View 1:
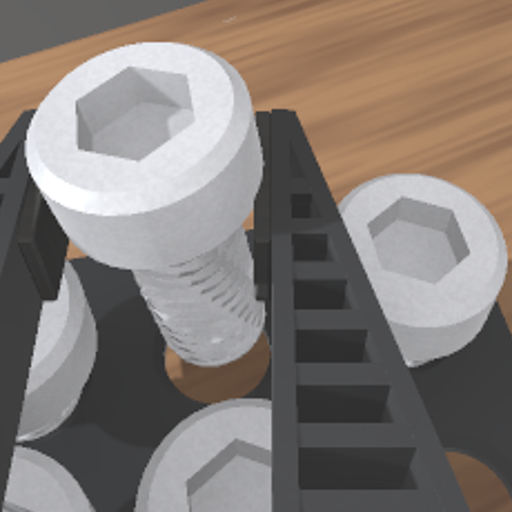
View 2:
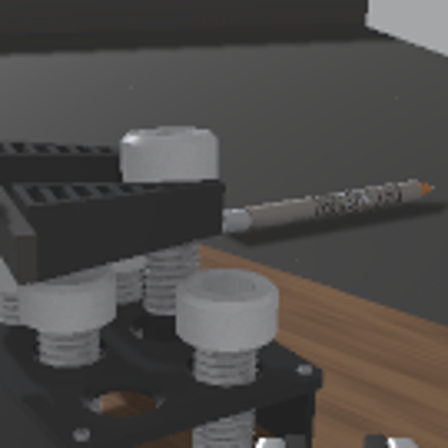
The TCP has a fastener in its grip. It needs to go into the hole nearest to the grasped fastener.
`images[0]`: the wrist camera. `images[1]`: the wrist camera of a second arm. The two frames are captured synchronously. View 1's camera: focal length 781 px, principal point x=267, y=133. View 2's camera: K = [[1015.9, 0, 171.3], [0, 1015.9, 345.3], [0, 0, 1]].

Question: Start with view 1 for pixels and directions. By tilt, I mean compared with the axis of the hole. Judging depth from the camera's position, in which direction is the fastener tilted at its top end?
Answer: Away from the camera's position

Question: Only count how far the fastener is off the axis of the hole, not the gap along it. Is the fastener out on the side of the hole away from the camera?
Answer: Yes

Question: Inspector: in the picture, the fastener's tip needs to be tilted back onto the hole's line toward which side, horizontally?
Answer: Left

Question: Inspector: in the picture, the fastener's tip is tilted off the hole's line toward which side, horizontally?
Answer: Right
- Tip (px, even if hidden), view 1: x=215, y=319
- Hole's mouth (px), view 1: x=216, y=347
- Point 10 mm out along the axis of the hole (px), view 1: x=214, y=323
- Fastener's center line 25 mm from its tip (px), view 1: x=187, y=247
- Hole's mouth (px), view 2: x=165, y=325
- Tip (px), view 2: x=173, y=308
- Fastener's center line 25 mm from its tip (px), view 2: x=171, y=235
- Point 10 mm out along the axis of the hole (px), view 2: x=165, y=298
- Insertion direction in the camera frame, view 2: [0.00, 0.90, 0.43]
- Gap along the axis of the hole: 6.2 mm
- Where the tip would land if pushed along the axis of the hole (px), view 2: x=173, y=324
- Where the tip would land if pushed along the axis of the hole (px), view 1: x=216, y=334

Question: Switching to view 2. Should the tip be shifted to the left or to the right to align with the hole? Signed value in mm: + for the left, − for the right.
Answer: 2.4

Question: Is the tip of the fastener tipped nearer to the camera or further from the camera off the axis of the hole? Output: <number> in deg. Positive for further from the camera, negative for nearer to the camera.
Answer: -8

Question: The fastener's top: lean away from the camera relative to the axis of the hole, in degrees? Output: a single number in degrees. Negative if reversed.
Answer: 8
